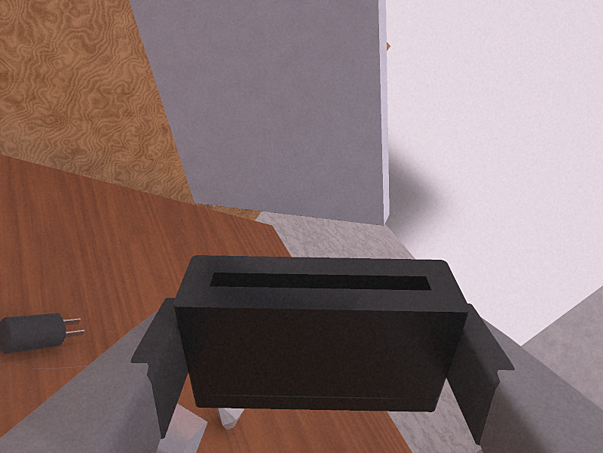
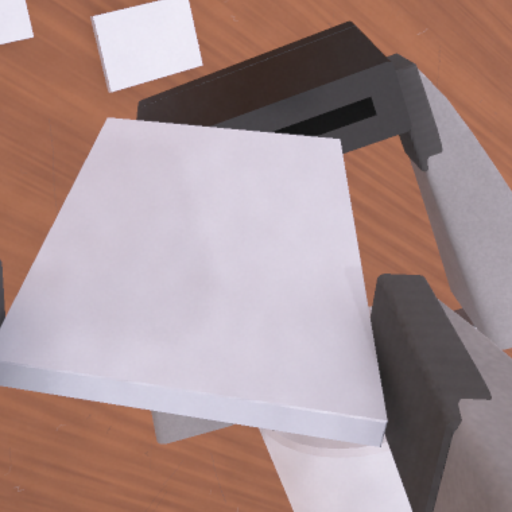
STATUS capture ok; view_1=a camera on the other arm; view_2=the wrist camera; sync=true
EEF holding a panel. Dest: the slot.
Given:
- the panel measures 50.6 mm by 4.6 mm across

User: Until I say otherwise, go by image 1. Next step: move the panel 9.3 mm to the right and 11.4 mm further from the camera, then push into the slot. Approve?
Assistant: Not yet. That move goes the wrong way. Swing the panel's rear end 9° to the right, pivoting on its leading end. Roll it 24° anticlockwise, as seen from its rear end. Shift the panel 9.3 mm to the right and 11.4 mm nearer to the camera. Then push it straight in.
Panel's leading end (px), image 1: (282, 208)
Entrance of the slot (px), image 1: (320, 281)
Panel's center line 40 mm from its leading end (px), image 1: (248, 23)
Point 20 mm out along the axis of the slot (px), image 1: (324, 207)
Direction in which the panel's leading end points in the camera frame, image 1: [0.14, 0.83, 0.54]
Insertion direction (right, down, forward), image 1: [-0.01, 0.84, 0.55]
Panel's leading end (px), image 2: (220, 136)
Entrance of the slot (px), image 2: (269, 142)
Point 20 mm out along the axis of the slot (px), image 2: (281, 181)
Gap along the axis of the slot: 12.8 mm
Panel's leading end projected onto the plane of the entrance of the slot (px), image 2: (216, 115)
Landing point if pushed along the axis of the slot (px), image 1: (283, 251)
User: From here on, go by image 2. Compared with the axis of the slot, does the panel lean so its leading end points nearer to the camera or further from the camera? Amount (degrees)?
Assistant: Nearer, 1°
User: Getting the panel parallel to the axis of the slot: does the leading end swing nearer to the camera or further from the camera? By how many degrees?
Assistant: Further, 1°
